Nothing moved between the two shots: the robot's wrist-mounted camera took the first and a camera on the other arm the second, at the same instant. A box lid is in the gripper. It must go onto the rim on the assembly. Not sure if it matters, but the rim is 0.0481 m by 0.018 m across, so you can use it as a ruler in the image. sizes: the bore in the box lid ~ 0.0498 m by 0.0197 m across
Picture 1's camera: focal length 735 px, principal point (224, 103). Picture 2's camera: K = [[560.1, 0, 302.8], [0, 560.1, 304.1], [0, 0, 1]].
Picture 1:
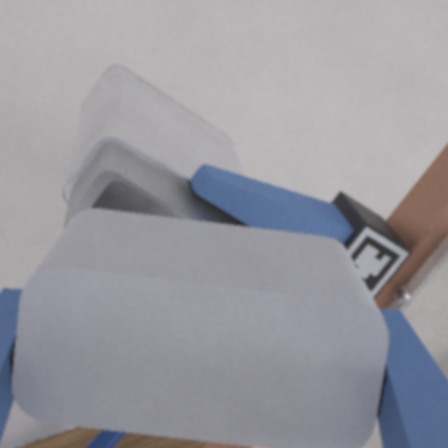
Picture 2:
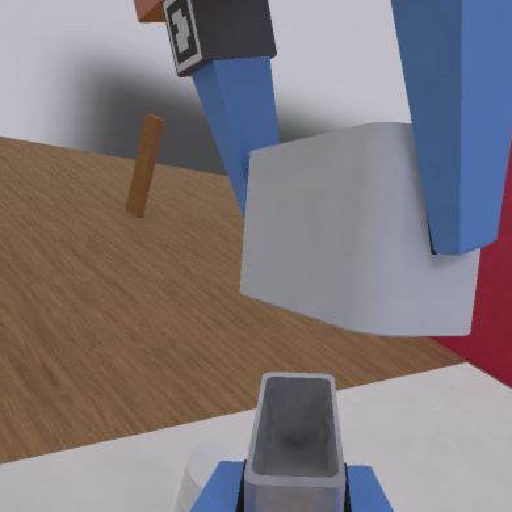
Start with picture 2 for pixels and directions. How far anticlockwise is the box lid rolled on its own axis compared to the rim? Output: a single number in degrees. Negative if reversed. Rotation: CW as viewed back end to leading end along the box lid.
28

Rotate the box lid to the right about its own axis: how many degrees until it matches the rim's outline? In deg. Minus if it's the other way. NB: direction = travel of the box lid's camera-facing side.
-28

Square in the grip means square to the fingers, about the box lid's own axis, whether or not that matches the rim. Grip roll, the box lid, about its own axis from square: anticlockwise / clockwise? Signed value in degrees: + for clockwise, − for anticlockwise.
4

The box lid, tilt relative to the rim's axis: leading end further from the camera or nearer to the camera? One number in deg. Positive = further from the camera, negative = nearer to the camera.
-10

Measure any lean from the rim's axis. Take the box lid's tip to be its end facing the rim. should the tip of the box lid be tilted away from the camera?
yes

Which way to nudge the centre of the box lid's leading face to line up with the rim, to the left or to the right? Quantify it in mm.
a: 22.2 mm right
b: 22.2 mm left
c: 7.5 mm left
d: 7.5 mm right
c

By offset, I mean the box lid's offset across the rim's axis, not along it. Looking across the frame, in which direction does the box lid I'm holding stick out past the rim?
To the right.

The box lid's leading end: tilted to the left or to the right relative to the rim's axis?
left

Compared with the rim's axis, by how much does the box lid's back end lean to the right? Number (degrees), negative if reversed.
3
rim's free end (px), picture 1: (173, 253)
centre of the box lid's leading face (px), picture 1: (204, 283)
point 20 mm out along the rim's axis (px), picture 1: (178, 300)
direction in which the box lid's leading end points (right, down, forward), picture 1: [-0.01, -0.13, 0.99]
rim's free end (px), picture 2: (297, 418)
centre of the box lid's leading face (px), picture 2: (338, 310)
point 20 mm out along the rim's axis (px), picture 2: (300, 330)
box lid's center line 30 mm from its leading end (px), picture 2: (353, 157)
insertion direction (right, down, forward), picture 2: [-0.03, 0.96, 0.29]
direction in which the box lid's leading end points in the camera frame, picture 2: [-0.09, 0.99, 0.12]
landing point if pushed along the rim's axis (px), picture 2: (332, 420)
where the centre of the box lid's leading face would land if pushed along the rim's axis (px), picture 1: (193, 227)

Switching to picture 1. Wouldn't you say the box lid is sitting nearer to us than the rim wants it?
Yes
